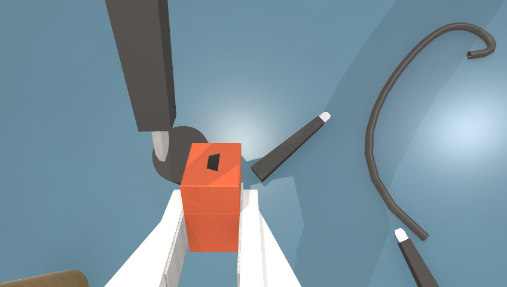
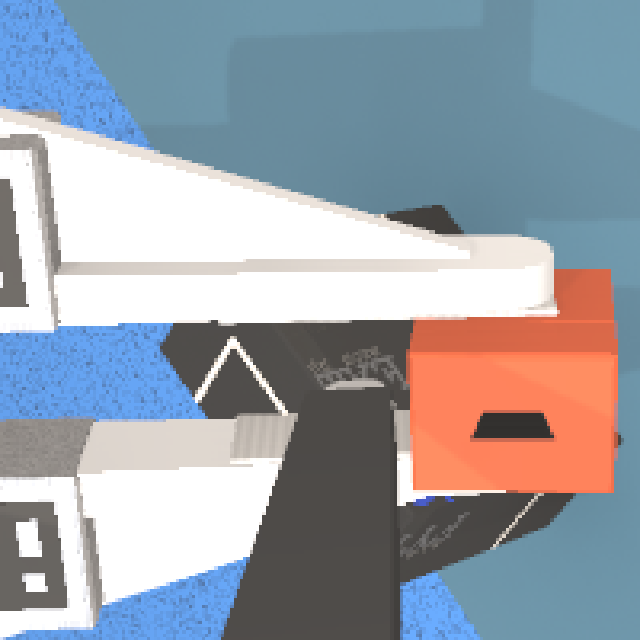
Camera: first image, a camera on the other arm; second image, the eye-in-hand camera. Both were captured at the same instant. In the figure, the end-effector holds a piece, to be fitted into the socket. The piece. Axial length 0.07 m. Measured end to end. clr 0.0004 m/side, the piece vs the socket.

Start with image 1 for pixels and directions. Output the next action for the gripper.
Tilt the piece's back end 2.7° to the near side, pivoting on its tip. Twist it 3.0° clockwise, as seen from its back end. Move the piece 11.1 mm right and 10.8 mm to the far side. Then slide it straight in.
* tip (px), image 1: (163, 156)
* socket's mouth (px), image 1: (213, 161)
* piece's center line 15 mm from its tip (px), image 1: (152, 88)
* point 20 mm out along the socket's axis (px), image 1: (208, 90)
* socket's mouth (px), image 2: (512, 425)
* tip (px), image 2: (357, 385)
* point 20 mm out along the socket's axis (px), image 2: (507, 525)
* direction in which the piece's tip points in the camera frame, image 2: [-0.04, -0.46, 0.89]
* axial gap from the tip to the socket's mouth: 10.8 mm
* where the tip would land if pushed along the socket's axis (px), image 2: (369, 339)
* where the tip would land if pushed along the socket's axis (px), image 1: (170, 195)
